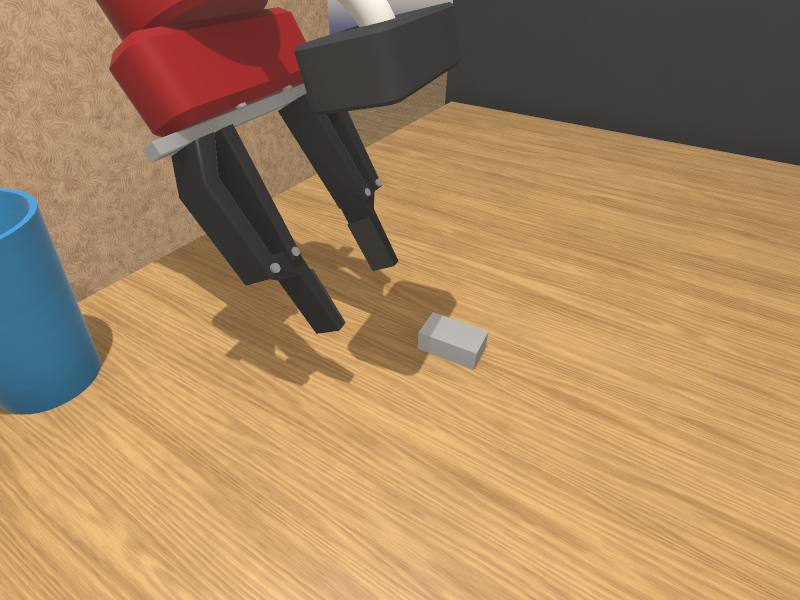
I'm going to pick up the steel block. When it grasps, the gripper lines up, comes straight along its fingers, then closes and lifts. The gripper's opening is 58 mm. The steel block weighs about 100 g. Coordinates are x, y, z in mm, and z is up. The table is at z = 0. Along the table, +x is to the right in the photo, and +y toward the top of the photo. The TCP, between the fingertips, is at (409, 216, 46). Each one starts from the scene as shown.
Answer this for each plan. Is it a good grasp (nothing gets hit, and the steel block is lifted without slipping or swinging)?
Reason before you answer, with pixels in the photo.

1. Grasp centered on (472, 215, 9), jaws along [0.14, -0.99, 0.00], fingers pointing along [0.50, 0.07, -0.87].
Open fingertips: (451, 312) and (473, 376)
Their height above the table: 9 mm
Way in: clear.
The fingers overlap it by 12 mm from their tips.
Width at the pads: 37 mm
Once gripped, the pads press on it head-on.
Weight: about 100 g
Center of mass: (452, 340)
The pads can hold that.
Answer: Yes

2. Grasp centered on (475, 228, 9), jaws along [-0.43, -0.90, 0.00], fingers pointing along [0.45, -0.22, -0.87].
Open fingertips: (448, 356) and (477, 302)
Their height above the table: 9 mm
Way in: clear.
The fingers overlap it by 11 mm from their tips.
Width at the pads: 22 mm
Once gripped, the pads press on it head-on.
Weight: about 100 g
Center of mass: (452, 340)
The pads can hold that.
Answer: Yes

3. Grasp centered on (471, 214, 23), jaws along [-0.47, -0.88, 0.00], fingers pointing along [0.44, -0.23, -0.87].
Open fingertips: (442, 357) and (477, 300)
Their height above the table: 23 mm
Way in: clear.
Between the pads: nothing. They close 4 mm short of it.
Answer: No

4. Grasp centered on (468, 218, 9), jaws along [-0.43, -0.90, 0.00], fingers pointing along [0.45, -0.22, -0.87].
Open fingertips: (437, 368) and (468, 312)
Their height above the table: 9 mm
Way in: clear.
The fingers overlap it by 12 mm from their tips.
Width at the pads: 22 mm
Once gripped, the pads press on it head-on.
Weight: about 100 g
Center of mass: (452, 340)
The pads can hold that.
Answer: Yes

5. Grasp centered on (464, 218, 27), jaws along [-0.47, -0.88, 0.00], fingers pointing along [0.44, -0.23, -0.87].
Open fingertips: (430, 346) and (466, 292)
Their height above the table: 27 mm
Way in: clear.
Between the pads: nothing. They close 8 mm short of it.
Answer: No

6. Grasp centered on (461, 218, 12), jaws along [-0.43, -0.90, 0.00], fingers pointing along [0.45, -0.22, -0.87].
Open fingertips: (426, 365) and (459, 308)
Their height above the table: 12 mm
Way in: clear.
The fingers overlap it by 8 mm from their tips.
Width at the pads: 22 mm
Once gripped, the pads press on it head-on.
Weight: about 100 g
Center of mass: (452, 340)
The pads can hold that.
Answer: Yes
